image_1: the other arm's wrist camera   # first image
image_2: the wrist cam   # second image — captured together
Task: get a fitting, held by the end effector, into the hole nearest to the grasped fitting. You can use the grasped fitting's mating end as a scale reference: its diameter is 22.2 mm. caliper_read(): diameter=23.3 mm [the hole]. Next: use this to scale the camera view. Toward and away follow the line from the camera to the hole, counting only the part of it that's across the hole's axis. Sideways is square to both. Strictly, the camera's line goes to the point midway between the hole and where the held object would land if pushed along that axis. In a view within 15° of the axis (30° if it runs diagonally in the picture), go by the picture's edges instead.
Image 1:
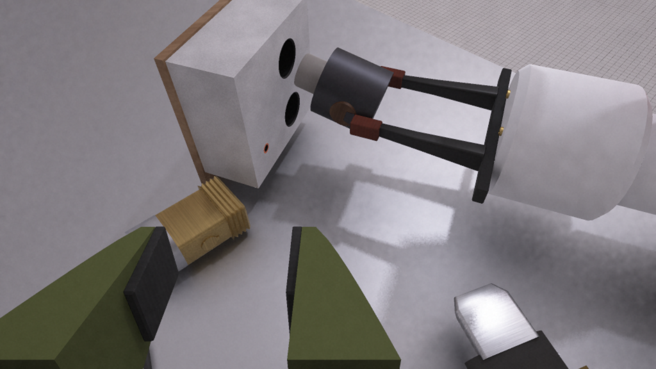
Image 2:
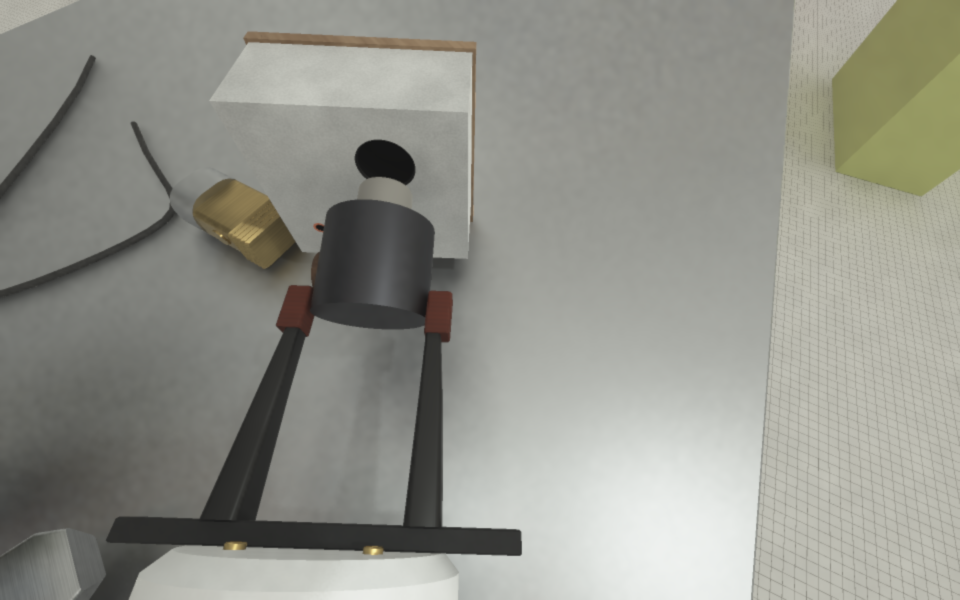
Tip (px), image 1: (301, 69)
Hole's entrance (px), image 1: (287, 58)
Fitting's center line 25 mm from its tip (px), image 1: (336, 85)
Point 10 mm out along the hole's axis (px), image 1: (301, 61)
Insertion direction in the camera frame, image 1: [-0.93, -0.27, 0.25]
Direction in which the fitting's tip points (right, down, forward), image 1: [-0.90, -0.42, 0.05]
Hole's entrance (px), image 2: (385, 165)
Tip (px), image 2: (386, 191)
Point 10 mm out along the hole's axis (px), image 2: (381, 182)
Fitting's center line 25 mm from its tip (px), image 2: (379, 246)
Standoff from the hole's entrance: 9.0 mm
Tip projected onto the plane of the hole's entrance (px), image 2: (389, 177)
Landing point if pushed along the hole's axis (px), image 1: (288, 66)
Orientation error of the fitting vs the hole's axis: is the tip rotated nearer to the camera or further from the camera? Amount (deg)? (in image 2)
14° nearer
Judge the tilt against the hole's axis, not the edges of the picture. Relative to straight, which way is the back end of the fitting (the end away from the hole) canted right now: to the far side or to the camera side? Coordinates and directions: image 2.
Far side
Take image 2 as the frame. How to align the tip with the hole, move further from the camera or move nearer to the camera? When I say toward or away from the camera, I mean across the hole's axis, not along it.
Nearer
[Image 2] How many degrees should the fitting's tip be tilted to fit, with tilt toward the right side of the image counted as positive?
5°
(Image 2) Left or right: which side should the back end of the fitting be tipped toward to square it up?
Left
